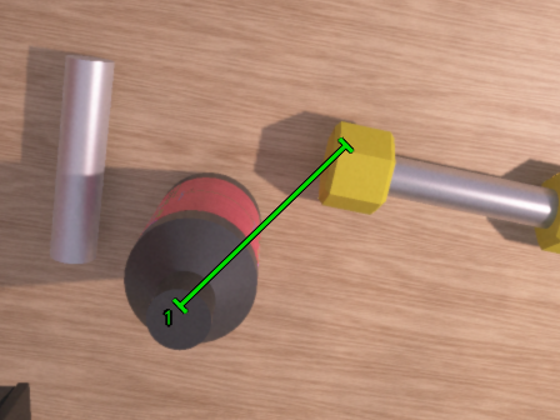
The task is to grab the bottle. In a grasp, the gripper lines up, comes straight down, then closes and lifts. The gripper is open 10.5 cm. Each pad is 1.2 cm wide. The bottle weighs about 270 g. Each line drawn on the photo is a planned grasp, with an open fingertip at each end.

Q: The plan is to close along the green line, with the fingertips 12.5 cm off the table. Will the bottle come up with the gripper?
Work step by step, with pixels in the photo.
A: Open fingertips: (180, 305) and (345, 145)
Way in: a finger hits the bottle at (181, 336).
Answer: No.
